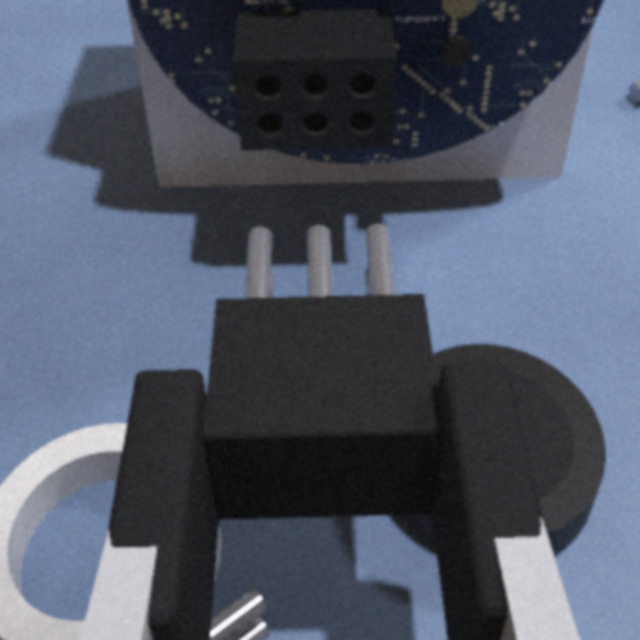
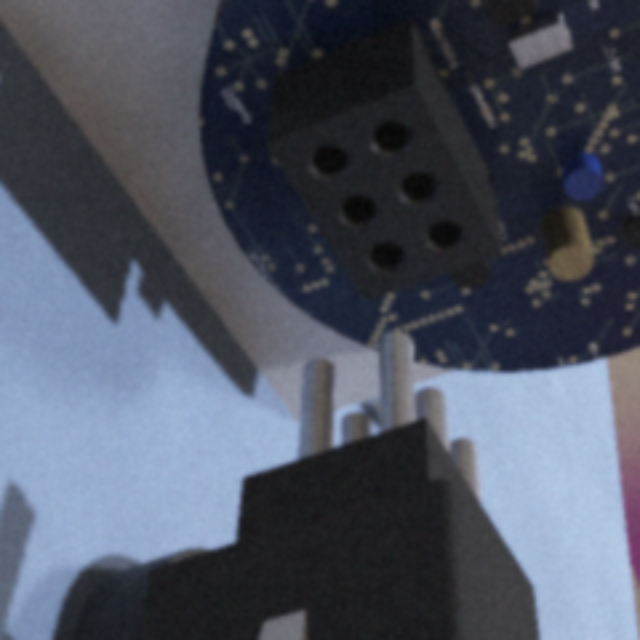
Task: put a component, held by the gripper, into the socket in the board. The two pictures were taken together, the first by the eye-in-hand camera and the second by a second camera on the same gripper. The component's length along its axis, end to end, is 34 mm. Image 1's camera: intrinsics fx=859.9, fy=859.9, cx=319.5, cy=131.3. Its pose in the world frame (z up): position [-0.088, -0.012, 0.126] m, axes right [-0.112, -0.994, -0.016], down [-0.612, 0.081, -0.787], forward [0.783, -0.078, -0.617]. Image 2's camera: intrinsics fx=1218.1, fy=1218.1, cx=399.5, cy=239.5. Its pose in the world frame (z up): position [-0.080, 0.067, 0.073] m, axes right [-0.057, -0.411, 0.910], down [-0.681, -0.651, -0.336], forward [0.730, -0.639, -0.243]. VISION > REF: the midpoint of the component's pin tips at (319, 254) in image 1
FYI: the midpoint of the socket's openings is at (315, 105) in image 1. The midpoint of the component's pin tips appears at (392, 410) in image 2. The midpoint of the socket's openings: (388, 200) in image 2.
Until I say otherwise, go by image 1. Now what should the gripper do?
It's lined up and straight, so slide it straight in.
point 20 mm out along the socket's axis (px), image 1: (317, 182)
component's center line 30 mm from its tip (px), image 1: (323, 448)
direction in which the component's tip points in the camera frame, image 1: [-0.02, -0.62, 0.79]
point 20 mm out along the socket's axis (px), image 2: (390, 309)
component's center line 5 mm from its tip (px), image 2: (393, 448)
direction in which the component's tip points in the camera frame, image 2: [-0.02, -0.62, 0.79]
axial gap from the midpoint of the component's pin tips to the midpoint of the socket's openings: 0.0350 m
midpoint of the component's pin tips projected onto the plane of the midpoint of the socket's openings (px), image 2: (388, 200)
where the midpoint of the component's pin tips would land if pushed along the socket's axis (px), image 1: (315, 105)
